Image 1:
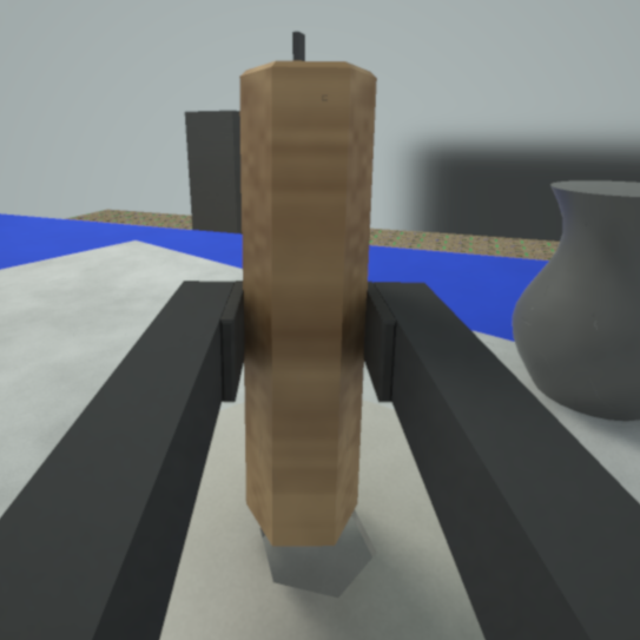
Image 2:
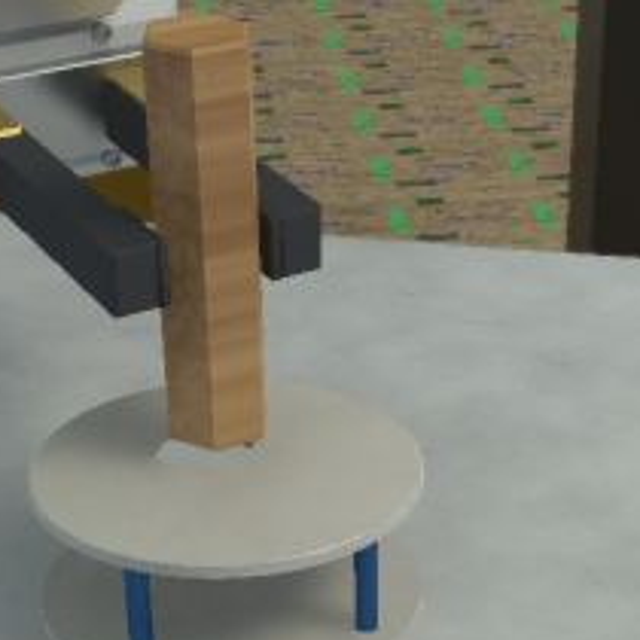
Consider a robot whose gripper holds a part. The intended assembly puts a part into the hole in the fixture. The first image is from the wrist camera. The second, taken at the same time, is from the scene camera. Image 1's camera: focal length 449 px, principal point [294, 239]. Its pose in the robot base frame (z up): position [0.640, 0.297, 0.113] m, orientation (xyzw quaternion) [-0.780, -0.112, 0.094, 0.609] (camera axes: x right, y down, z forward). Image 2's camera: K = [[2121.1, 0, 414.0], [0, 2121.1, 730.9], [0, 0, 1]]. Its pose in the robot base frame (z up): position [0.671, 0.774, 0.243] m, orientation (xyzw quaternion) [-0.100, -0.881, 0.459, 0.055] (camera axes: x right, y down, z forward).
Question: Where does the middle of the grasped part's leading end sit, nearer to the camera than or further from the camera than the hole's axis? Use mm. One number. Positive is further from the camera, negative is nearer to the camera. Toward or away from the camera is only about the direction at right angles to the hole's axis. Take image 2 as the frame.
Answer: -1.5
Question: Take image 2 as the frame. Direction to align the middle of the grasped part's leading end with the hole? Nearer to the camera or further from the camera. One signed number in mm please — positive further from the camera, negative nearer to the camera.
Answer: 1.5
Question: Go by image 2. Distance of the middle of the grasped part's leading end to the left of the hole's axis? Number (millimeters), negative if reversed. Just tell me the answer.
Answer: -3.8
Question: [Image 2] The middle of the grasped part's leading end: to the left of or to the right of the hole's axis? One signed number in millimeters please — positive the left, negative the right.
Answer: -3.8
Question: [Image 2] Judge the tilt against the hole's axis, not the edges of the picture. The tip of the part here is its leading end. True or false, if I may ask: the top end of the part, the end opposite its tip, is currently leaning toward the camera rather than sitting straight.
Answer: True
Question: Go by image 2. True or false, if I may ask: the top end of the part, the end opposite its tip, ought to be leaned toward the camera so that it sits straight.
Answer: False
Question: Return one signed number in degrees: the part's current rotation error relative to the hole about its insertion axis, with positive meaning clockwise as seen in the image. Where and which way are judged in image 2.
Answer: -14
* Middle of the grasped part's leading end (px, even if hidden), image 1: [301, 507]
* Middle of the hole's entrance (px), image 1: [316, 540]
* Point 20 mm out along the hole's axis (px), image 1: [316, 454]
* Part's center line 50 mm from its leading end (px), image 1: [305, 271]
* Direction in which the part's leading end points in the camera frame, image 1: [-0.01, 0.98, 0.21]
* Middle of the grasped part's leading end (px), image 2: [218, 427]
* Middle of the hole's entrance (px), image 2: [201, 446]
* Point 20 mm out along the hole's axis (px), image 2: [196, 360]
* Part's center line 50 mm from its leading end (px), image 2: [206, 204]
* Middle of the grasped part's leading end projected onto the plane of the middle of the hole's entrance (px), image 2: [219, 448]
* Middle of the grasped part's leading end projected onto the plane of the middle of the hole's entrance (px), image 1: [302, 527]
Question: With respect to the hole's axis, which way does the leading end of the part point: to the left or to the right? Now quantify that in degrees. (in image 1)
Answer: Left, 1°
